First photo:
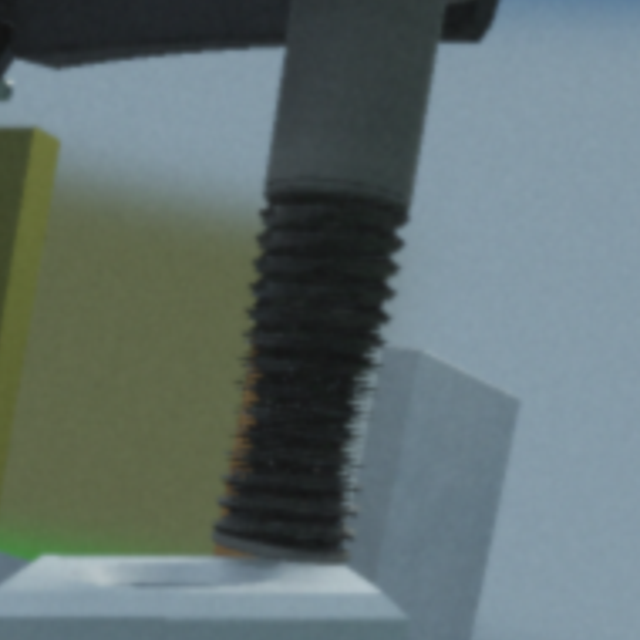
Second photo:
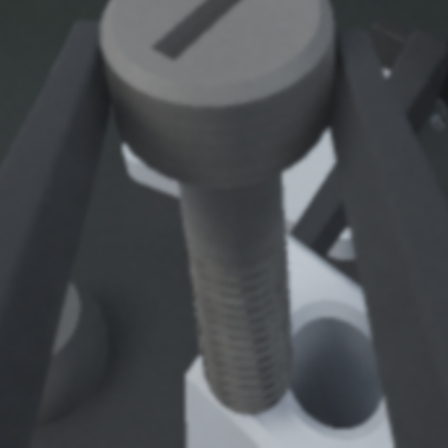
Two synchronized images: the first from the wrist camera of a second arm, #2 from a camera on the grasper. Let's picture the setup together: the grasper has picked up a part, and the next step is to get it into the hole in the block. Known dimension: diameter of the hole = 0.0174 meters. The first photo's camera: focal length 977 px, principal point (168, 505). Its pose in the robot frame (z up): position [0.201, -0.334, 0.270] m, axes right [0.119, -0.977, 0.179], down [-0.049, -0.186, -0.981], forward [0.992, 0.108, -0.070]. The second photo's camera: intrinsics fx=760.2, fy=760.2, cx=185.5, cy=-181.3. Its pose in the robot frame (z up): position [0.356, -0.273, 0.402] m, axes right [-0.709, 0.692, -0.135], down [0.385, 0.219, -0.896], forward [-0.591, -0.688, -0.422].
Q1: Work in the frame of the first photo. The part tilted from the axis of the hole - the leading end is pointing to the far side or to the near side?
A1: far side
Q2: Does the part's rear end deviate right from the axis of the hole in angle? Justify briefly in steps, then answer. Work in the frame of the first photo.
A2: Leading end at (279, 551)
50 mm back along its center line: (355, 79)
If it were straight, that would be at (284, 83)
The difference has a component of 69.4 px right
At about 9.58 px/mm, that's 69.4 / 9.58 = 7.2 mm
Its rear end leans asin(7.2 / 50) = 8° that way, so its leading end points left
Answer: yes
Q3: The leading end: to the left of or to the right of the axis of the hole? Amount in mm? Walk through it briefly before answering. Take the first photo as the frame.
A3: Leading end at (279, 551), hole at (173, 573)
Gap along the axis ≈ 1.2 mm
Pushed straight in, it lands at (279, 562)
Its miss has a component of 106.3 px right
Scale that way ≈ 9.64 px/mm
Offset = 106.3 / 9.64 = 11.0 mm
Answer: right, 11.0 mm
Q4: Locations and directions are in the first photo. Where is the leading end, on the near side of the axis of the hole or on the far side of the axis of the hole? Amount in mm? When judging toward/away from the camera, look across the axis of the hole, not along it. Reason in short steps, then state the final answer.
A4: The first photo: leading end at (279, 551), hole at (173, 573)
The second photo: leading end at (248, 366), hole at (335, 365)
Let g be the gap along the axis, d the offset away from the first photo's camera, and s the offset to the right in the first photo
s ≈ 11.0 mm
In the first photo it looks 2.4 mm out along the axis: 0.99 g + 0.12 d - 0.01 s = 2.4
In the second photo it looks -5.4 mm out along the axis: 0.4 g - 0.86 d + 0.31 s = -5.4
Solving: g = 1.2 mm, d = 10.8 mm
Answer: far side, 10.8 mm
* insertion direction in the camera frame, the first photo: [0.00, 1.00, 0.05]
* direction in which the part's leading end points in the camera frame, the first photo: [-0.15, 0.98, 0.10]
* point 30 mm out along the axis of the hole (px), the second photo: (354, 276)
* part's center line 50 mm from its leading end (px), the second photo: (229, 162)
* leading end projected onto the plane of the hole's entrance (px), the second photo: (248, 370)
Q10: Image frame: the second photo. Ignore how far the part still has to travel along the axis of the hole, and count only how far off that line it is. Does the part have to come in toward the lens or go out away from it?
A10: out
